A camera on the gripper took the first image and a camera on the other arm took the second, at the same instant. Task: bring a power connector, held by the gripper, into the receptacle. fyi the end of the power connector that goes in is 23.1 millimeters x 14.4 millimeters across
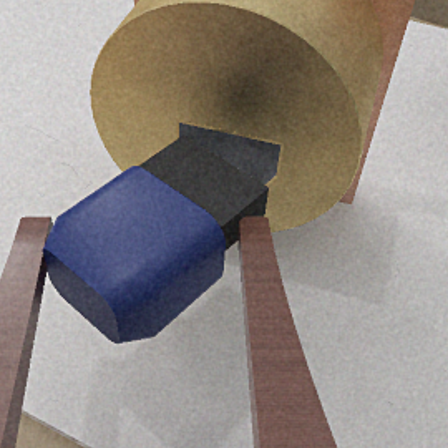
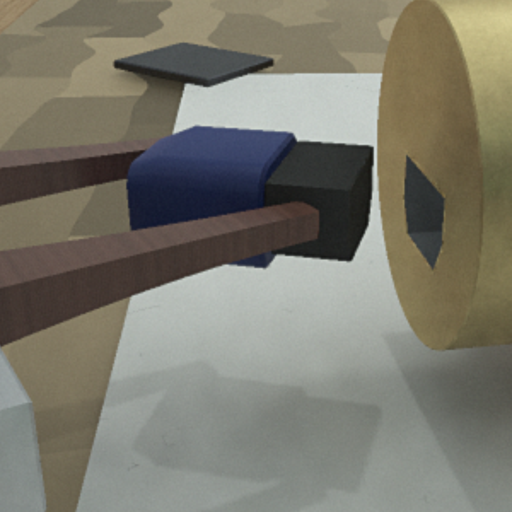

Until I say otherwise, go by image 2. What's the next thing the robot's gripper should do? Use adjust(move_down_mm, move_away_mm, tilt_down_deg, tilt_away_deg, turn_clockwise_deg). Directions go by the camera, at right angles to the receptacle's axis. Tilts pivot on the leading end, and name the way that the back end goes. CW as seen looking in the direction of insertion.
adjust(2.2, 3.7, 9, -23, 0)
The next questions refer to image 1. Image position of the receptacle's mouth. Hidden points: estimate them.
[227, 158]
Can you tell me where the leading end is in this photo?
[223, 184]
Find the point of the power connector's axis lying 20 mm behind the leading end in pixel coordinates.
[156, 236]
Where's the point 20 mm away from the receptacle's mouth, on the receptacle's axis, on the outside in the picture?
[199, 218]
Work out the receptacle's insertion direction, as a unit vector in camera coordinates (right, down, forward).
[0.33, -0.71, 0.62]
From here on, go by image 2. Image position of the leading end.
[361, 205]
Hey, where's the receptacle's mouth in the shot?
[422, 213]
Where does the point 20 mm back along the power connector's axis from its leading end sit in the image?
[252, 196]
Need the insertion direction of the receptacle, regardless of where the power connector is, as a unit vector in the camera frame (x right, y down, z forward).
[0.98, -0.08, 0.16]
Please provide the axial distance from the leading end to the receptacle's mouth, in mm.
12.0
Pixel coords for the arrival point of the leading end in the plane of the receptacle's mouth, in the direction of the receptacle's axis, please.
[427, 201]
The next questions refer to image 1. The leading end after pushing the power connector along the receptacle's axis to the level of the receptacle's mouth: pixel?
[238, 149]
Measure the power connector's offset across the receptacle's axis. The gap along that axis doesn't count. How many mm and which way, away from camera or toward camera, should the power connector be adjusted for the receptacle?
4.0 mm away from the camera.
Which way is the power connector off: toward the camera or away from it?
Toward the camera, 4.0 mm.
